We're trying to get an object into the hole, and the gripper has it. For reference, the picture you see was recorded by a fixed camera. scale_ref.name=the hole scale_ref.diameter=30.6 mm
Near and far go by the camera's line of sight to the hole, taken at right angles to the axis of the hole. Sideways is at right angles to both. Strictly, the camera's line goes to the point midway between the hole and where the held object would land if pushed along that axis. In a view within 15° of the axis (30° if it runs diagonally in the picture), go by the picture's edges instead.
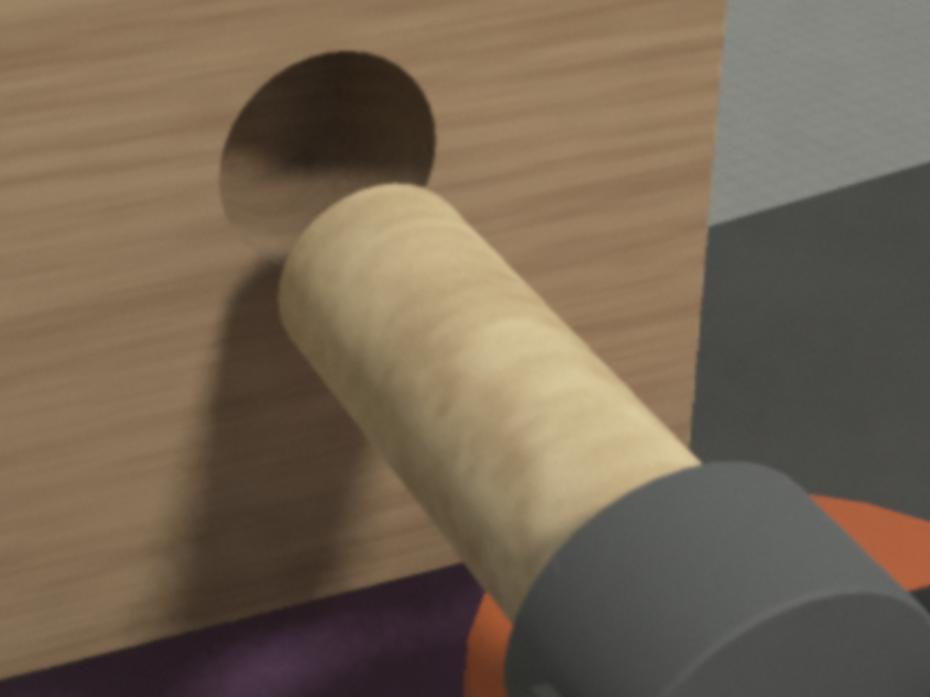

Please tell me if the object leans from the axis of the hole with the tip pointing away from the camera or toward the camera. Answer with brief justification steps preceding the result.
Tip at [373, 275]
50 mm back along its center line: [574, 507]
If it were straight, that would be at [566, 475]
The difference has a component of 29.6 px away from the camera
At about 6.81 px/mm, that's 29.6 / 6.81 = 4.3 mm
Its back end leans asin(4.3 / 50) = 5° that way, so its tip points toward the camera
Answer: toward

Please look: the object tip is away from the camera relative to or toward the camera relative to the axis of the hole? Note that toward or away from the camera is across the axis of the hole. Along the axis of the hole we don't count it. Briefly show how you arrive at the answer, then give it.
Tip at [373, 275], hole at [329, 162]
Gap along the axis ≈ 12.1 mm
Pushed straight in, it lands at [335, 236]
Its miss has a component of 56.6 px away from the camera
Scale that way ≈ 6.34 px/mm
Offset = 56.6 / 6.34 = 8.9 mm
Answer: away
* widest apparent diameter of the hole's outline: 236 px
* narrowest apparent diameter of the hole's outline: 196 px
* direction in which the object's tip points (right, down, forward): [-0.38, -0.48, 0.79]
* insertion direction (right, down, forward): [-0.35, -0.41, 0.84]
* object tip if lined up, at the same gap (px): [367, 199]
